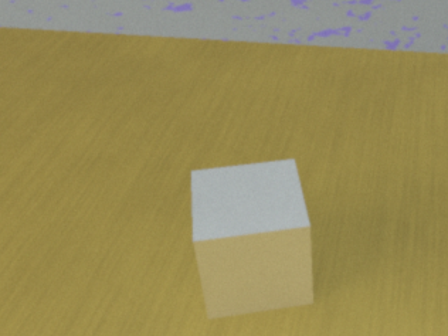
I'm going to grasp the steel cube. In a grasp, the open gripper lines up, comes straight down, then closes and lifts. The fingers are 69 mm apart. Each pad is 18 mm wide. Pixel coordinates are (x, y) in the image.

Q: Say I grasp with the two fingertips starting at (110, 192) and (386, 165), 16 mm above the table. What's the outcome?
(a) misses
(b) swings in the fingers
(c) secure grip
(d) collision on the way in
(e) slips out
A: c
